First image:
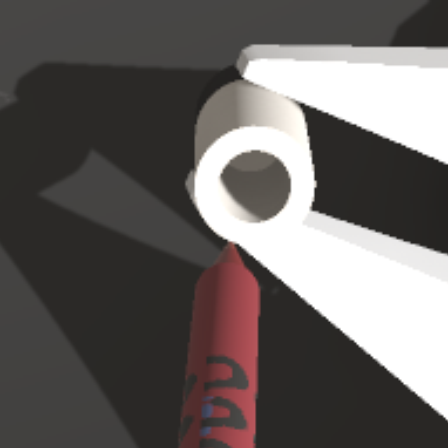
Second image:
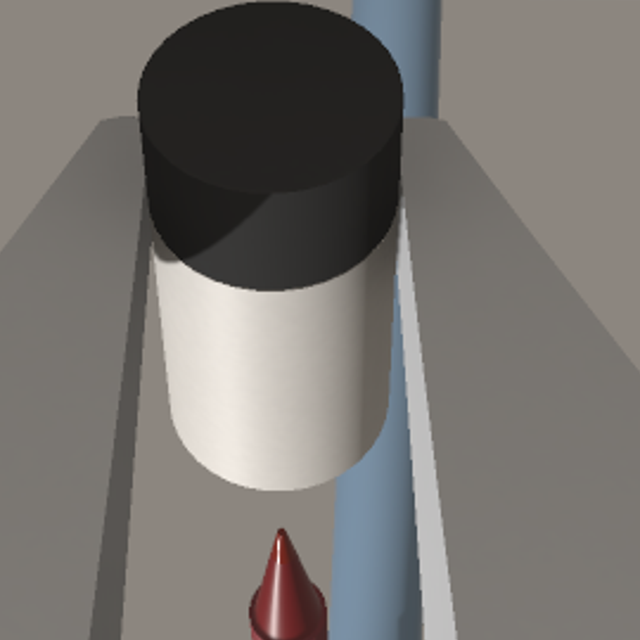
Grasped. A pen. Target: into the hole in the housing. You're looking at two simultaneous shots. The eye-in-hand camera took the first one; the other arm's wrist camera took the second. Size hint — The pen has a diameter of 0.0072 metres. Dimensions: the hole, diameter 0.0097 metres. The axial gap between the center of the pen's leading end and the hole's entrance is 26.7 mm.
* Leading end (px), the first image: (230, 244)
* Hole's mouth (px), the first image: (254, 187)
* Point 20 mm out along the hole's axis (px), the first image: (258, 239)
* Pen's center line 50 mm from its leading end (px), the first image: (217, 434)
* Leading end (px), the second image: (281, 531)
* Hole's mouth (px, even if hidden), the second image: (279, 393)
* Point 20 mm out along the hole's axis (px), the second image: (283, 534)
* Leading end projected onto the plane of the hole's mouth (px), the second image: (276, 348)
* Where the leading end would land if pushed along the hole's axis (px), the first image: (227, 173)
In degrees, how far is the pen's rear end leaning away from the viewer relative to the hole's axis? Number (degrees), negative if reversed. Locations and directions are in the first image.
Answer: 0
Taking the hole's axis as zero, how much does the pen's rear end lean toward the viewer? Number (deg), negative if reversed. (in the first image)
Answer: 0
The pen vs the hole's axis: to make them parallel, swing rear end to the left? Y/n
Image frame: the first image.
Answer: No
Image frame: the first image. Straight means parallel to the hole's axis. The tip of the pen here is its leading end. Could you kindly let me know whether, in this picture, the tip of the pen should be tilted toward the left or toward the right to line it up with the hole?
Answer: The tip should be tilted toward the left.
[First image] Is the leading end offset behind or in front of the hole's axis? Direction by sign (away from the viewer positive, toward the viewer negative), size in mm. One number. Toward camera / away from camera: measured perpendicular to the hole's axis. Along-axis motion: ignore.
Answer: -2
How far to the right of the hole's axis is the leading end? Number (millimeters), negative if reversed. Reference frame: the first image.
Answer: -3
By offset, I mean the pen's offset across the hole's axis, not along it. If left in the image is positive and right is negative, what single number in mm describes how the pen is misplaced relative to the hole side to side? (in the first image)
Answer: +3 mm
